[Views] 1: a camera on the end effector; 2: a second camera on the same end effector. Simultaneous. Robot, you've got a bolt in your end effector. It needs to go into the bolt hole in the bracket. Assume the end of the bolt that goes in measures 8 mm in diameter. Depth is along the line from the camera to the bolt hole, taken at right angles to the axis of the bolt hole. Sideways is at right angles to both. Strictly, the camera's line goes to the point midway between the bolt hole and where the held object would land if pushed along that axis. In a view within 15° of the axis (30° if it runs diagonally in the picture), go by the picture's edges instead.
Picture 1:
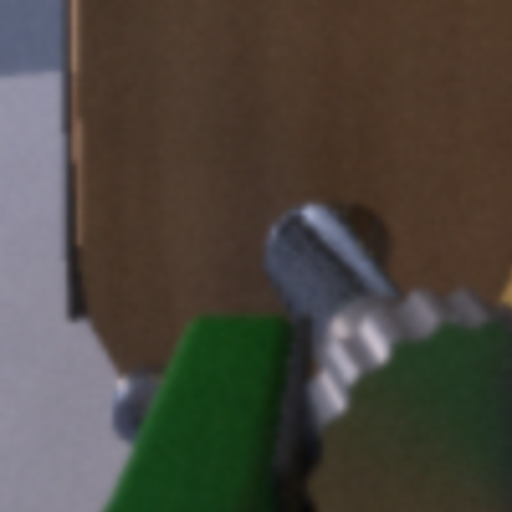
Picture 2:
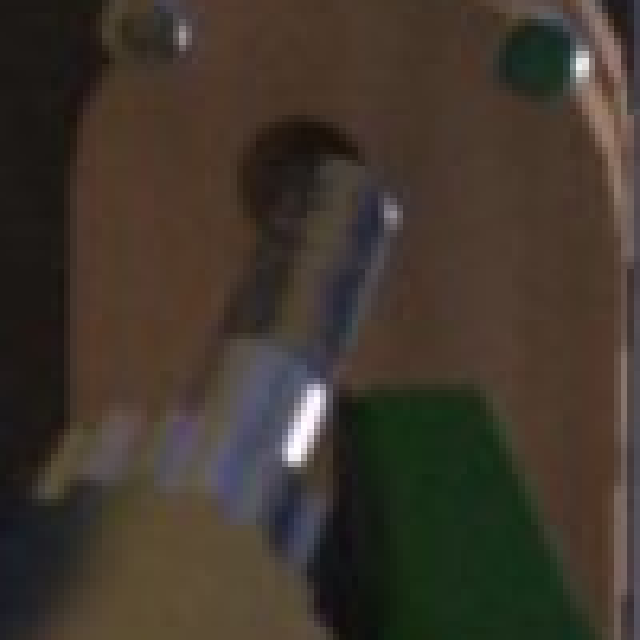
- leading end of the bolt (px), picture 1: [309, 250]
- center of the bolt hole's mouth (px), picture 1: [337, 255]
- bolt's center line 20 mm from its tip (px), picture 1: [368, 341]
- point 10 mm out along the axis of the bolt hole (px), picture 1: [358, 315]
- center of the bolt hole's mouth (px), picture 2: [303, 184]
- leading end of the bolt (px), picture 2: [338, 207]
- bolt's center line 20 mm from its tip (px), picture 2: [264, 384]
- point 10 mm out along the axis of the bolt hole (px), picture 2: [277, 247]
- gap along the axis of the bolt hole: 0.07 cm
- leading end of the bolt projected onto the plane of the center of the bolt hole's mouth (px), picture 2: [340, 203]
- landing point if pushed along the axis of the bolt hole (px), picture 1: [308, 246]
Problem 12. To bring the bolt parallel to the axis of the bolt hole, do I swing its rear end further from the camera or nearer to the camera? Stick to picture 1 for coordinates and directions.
further
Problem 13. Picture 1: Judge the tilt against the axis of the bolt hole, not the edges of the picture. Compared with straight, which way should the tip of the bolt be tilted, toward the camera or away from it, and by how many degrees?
Toward the camera, 6°
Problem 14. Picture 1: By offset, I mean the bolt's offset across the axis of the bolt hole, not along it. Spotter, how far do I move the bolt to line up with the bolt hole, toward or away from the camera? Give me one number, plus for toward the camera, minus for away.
-1.8 mm
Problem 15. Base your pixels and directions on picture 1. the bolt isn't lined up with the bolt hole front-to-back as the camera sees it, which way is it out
forward, toward the camera
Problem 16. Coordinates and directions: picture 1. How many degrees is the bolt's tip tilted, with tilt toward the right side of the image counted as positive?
-6°
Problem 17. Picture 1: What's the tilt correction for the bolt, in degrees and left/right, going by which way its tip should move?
6° right
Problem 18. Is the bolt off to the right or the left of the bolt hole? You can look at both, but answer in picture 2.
It's off to the right.
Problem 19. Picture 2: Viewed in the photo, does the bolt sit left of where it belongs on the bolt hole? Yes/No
No
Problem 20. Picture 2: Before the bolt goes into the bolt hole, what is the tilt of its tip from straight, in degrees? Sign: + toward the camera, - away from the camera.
+8°
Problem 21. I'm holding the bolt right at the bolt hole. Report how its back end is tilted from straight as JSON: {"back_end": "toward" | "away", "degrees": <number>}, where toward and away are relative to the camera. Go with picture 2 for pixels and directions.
{"back_end": "away", "degrees": 8}
